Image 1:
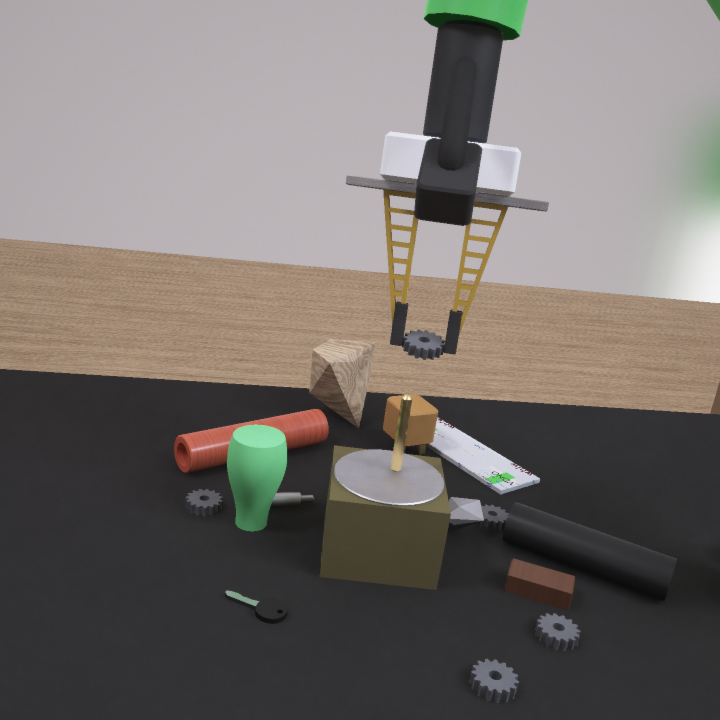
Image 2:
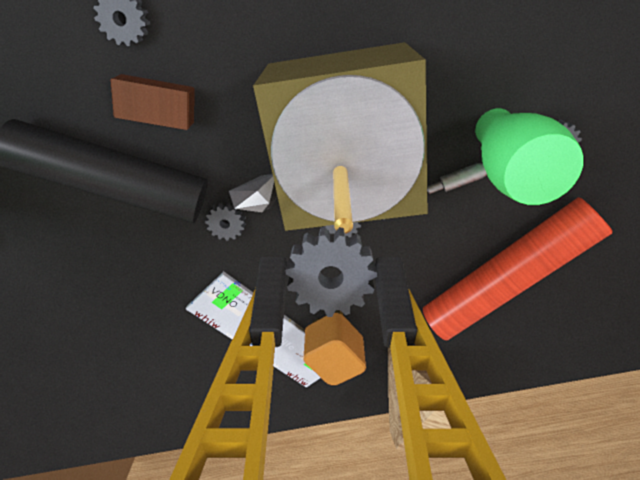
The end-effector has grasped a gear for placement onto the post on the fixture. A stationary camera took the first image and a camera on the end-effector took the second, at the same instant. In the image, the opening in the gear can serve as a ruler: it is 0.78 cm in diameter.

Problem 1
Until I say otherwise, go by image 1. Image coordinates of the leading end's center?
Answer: (422, 349)
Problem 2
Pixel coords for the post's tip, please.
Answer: (407, 395)
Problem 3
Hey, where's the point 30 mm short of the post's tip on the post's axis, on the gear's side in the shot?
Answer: (413, 355)
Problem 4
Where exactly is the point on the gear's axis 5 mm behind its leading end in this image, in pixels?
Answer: (423, 342)
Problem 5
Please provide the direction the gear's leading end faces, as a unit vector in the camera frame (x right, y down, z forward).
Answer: [-0.12, 0.86, 0.50]
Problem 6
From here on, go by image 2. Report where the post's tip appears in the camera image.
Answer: (343, 227)
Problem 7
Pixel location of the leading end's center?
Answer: (331, 267)
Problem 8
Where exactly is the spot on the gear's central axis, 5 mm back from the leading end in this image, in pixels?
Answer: (330, 274)
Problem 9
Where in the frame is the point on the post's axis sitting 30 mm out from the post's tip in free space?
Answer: (346, 272)
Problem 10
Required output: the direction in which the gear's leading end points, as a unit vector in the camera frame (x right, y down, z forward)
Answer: [0.03, -0.37, 0.93]
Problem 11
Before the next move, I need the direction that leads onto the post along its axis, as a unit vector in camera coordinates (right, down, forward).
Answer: [0.02, -0.53, 0.85]
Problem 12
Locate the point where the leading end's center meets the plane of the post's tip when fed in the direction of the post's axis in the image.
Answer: (330, 211)
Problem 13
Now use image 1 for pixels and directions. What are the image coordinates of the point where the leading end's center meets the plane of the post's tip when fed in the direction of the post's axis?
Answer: (414, 401)
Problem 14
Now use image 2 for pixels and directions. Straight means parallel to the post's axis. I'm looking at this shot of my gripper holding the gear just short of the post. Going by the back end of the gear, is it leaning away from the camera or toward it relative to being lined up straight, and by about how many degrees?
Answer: Toward the camera, 10°
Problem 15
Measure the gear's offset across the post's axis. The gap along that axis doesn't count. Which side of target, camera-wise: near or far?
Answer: Near.
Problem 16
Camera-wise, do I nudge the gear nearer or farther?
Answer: farther
